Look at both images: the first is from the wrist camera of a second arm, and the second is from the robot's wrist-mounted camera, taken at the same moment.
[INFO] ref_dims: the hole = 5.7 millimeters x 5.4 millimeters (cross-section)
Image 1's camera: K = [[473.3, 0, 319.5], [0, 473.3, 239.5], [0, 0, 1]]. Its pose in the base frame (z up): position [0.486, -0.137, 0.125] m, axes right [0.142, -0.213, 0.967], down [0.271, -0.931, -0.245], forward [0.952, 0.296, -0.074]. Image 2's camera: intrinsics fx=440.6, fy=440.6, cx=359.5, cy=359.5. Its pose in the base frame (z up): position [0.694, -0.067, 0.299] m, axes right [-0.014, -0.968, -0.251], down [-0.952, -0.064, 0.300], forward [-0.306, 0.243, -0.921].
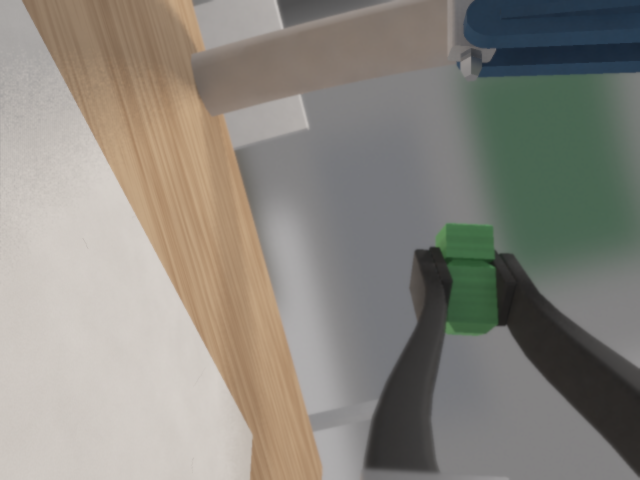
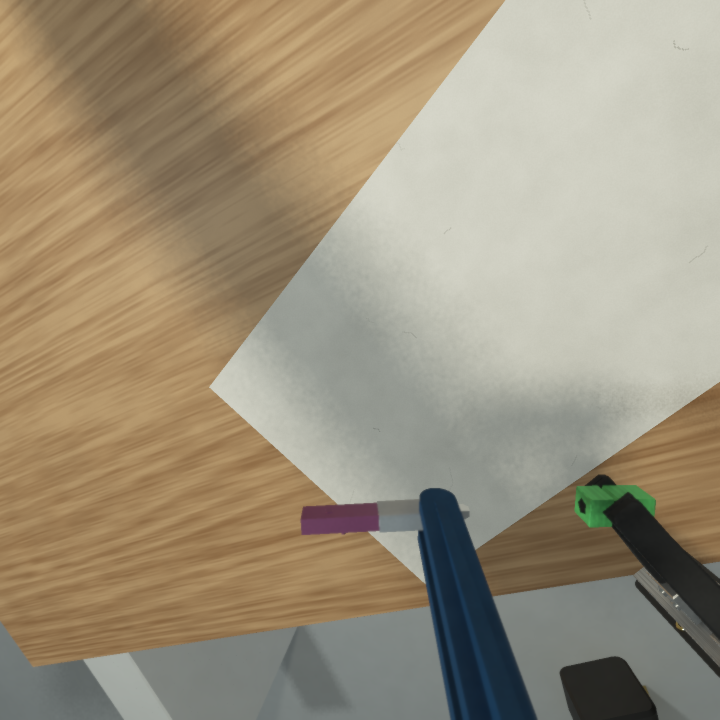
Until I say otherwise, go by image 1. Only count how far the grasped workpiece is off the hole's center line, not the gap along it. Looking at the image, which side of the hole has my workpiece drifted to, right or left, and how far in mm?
Right, 3.2 mm
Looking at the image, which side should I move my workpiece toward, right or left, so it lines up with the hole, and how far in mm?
Left, 3.2 mm
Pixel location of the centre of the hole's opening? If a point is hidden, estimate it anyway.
(462, 229)
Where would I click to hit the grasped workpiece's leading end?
(471, 77)
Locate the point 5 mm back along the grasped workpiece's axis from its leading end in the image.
(471, 61)
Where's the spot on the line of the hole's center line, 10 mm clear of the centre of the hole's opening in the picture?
(461, 189)
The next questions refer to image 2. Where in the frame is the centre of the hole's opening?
(582, 506)
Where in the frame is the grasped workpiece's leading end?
(468, 511)
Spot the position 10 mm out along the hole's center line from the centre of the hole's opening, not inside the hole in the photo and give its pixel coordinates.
(554, 506)
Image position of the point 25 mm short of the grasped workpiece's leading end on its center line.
(396, 515)
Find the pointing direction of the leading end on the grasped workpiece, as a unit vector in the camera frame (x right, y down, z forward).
[1.00, -0.04, 0.02]
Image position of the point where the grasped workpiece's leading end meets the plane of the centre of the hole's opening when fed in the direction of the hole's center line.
(587, 509)
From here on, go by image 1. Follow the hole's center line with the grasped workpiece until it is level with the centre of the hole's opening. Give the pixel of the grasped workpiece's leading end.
(477, 231)
